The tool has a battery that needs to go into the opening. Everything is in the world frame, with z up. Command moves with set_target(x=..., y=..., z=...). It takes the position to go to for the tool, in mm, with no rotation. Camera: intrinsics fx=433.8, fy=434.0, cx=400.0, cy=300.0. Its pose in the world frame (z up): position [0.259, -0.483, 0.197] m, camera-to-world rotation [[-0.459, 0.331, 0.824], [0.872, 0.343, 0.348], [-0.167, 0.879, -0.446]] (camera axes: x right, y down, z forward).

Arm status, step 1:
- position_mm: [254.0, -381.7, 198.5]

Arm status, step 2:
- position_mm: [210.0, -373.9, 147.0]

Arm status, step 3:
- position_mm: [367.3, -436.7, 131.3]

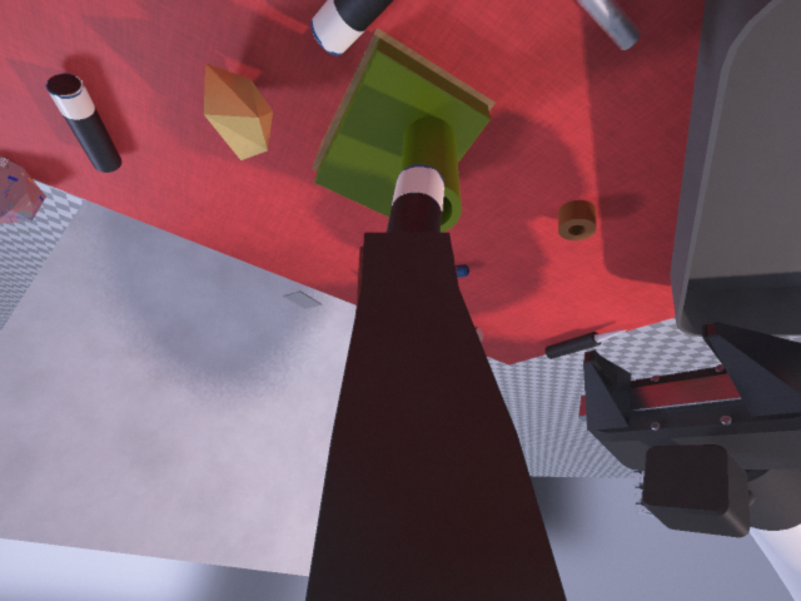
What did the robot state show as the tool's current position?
[367.3, -436.7, 131.3]

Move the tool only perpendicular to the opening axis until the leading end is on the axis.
set_target(x=380.4, y=-423.7, z=135.0)

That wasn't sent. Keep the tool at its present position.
set_target(x=367.3, y=-436.7, z=131.3)
